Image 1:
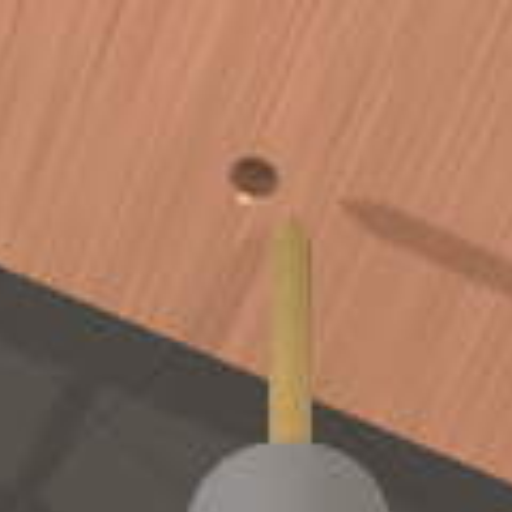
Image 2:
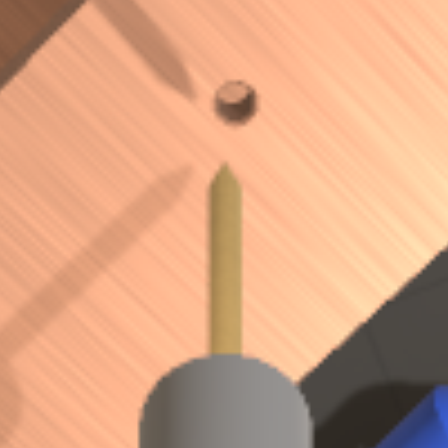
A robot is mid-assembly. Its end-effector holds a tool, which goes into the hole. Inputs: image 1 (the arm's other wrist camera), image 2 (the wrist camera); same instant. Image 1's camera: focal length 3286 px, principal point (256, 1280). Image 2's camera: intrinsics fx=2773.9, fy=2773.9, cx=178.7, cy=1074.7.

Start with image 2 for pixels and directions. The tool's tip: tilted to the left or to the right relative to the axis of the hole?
right
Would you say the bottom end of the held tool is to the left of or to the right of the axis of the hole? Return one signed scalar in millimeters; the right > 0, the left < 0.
-1.3
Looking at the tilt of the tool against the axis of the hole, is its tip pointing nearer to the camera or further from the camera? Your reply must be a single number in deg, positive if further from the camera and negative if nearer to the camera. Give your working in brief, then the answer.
Tip at (224, 165)
20 mm back along its center line: (224, 336)
If it were straight, that would be at (243, 293)
The difference has a component of 41.0 px further from the camera
At about 15.84 px/mm, that's 41.0 / 15.84 = 2.6 mm
Its rear end leans asin(2.6 / 20) = 7° that way, so its tip points nearer to the camera
Answer: -7
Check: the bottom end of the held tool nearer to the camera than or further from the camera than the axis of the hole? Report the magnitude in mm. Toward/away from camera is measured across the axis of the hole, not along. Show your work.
Image 2: tip at (224, 165), hole at (235, 104)
Image 1: tip at (291, 215), hole at (254, 180)
Let g be the gap along the axis, d the offset away from image 2's camera, and s the offset to the right in image 2
s ≈ -1.3 mm
In image 2 it looks 3.6 mm out along the axis: 0.35 g + 0.94 d + 0.01 s = 3.6
In image 1 it looks 1.1 mm out along the axis: 0.51 g - 0.65 d - 0.56 s = 1.1
Solving: g = 3.8 mm, d = 2.4 mm
Answer: further, 2.4 mm
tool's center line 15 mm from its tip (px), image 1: (290, 365)
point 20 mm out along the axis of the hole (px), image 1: (192, 379)
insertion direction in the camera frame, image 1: [0.16, -0.73, 0.66]
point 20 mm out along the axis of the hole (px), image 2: (254, 225)
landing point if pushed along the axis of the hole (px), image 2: (221, 143)
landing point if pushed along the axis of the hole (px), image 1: (301, 180)
